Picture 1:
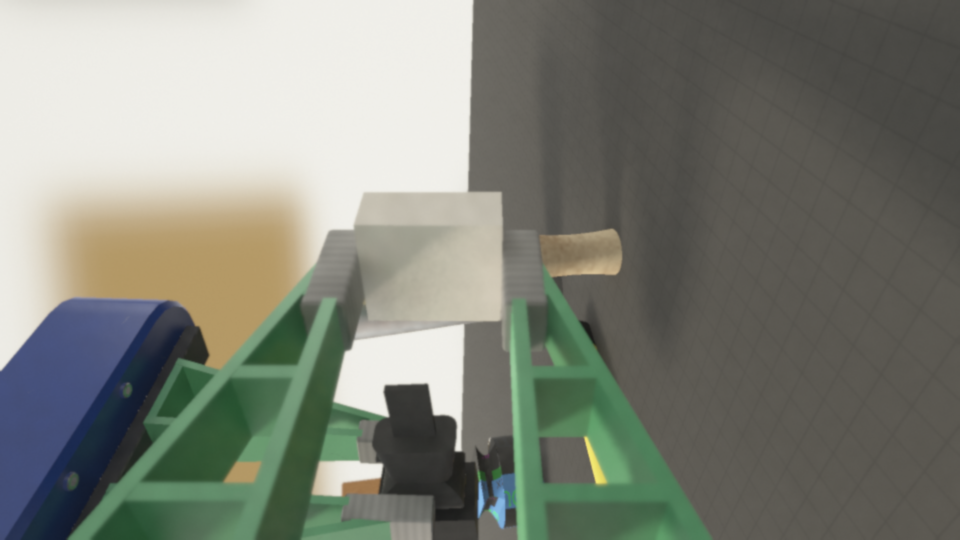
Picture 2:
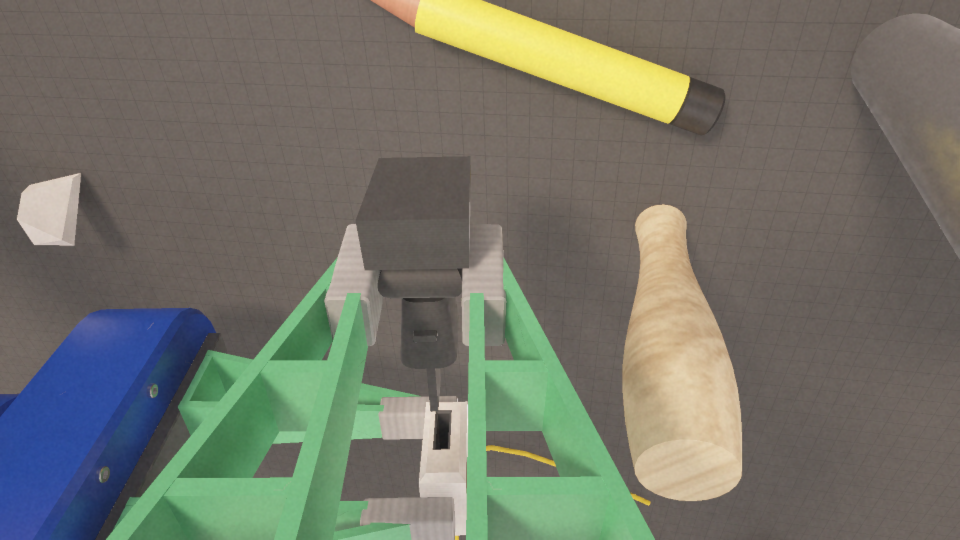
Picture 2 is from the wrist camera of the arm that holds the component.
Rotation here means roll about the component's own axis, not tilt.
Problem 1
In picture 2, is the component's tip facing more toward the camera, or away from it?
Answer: away
